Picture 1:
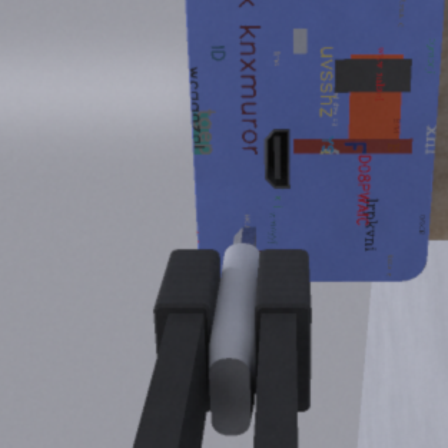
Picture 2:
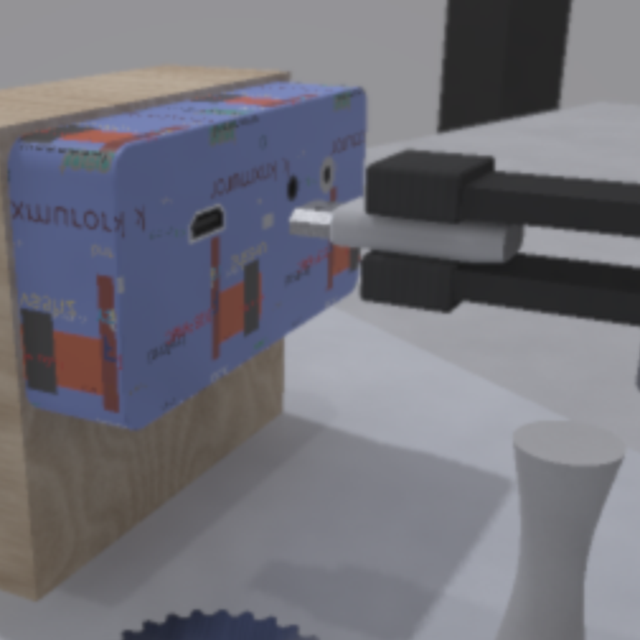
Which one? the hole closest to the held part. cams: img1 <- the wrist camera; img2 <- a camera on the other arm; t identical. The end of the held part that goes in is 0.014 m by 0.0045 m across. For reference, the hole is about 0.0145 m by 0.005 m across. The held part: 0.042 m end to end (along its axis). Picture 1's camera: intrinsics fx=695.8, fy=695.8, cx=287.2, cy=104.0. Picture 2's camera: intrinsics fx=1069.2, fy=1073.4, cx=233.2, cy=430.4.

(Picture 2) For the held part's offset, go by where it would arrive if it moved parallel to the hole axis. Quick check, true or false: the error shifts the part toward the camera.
True

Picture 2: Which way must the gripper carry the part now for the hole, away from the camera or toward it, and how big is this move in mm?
Away from the camera, 12 mm.

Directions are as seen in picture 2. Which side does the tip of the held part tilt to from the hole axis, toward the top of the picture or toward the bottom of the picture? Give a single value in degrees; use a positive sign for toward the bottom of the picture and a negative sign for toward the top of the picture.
0

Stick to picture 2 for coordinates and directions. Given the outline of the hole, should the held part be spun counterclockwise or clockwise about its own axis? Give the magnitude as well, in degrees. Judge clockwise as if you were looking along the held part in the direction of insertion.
0°

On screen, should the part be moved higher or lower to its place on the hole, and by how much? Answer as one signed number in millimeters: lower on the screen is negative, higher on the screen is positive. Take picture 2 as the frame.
-4 mm

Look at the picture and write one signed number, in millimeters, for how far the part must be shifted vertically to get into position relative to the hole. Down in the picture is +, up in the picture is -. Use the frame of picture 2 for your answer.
+4 mm
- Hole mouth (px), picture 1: (277, 159)
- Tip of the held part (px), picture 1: (245, 256)
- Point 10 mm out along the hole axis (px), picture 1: (276, 176)
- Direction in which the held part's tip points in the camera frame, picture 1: [0.00, -0.32, 0.95]
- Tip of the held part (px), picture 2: (304, 215)
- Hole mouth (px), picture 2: (207, 222)
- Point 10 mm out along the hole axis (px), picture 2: (247, 227)
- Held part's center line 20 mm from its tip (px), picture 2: (399, 226)
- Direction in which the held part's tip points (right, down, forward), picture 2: [-0.88, -0.19, 0.44]
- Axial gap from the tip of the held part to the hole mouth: 28 mm
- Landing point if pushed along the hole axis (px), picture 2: (183, 201)
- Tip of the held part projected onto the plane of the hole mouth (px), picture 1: (252, 197)
